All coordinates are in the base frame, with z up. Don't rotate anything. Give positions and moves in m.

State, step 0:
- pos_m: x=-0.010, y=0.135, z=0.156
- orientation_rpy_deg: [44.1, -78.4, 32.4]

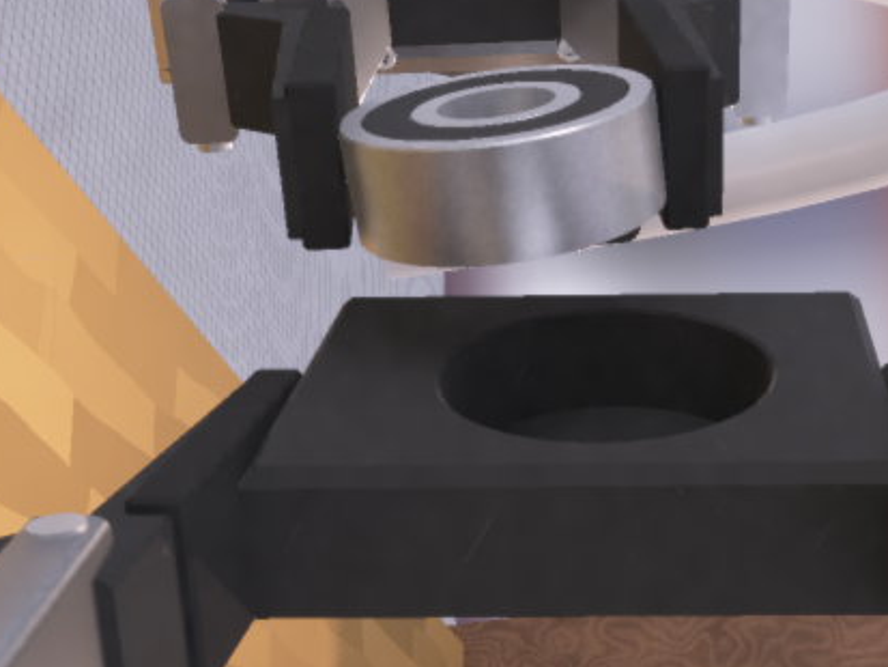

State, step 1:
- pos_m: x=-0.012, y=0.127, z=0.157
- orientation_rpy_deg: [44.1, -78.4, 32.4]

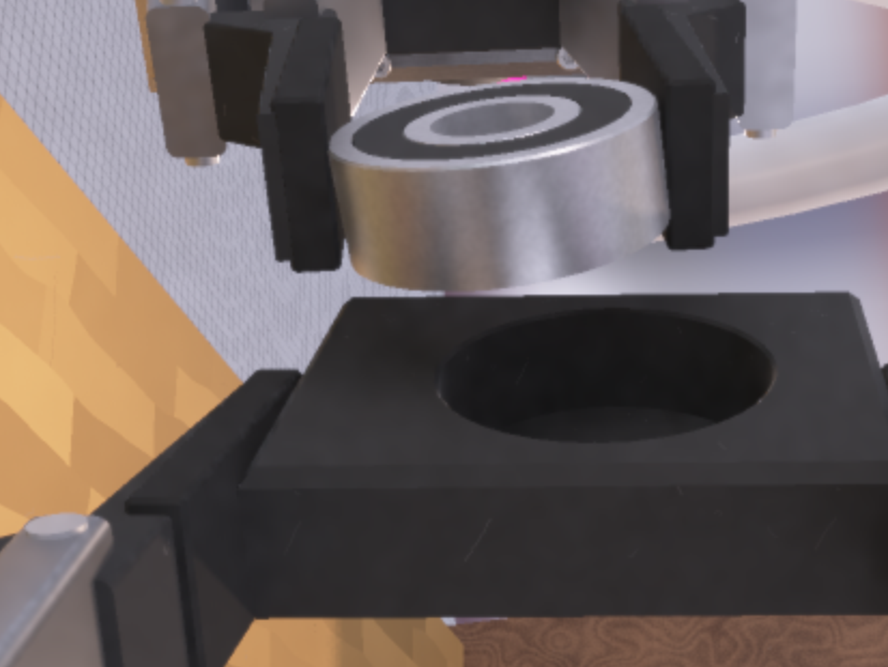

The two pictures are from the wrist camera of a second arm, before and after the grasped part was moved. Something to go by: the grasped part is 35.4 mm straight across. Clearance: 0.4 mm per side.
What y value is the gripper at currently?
0.127

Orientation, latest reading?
[44.1, -78.4, 32.4]

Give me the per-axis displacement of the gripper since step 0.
x=-0.002, y=-0.008, z=0.001

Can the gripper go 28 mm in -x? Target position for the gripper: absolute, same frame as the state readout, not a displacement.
x=-0.040, y=0.127, z=0.157
